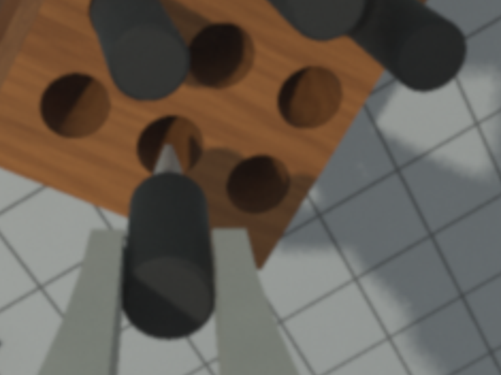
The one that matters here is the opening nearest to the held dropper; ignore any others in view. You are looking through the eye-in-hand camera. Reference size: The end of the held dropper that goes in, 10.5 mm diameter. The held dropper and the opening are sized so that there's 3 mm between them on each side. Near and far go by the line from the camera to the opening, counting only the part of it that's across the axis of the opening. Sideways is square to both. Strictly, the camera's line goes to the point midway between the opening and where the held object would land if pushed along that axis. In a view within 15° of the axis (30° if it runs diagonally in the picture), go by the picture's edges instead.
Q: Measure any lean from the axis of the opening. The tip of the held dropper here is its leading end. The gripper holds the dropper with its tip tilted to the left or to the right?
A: The tip is tilted to the right.
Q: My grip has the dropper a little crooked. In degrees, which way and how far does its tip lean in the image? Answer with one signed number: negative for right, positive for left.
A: -8°
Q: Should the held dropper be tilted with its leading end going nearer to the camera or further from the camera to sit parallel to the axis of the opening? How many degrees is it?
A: 6 deg nearer
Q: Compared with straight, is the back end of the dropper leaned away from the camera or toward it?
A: Toward the camera
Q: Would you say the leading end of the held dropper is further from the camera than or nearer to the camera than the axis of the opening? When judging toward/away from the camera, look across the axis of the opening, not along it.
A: Nearer
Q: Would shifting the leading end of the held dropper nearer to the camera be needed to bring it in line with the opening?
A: No
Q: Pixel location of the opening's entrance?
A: [170, 146]
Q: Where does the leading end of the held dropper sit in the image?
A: [168, 148]
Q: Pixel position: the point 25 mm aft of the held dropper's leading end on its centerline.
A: [168, 192]
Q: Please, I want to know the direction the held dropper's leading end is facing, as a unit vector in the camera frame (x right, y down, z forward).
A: [0.00, -0.33, 0.94]
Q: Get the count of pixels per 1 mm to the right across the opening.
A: 4.1
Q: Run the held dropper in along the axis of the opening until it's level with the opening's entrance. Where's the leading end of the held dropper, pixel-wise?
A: [163, 136]
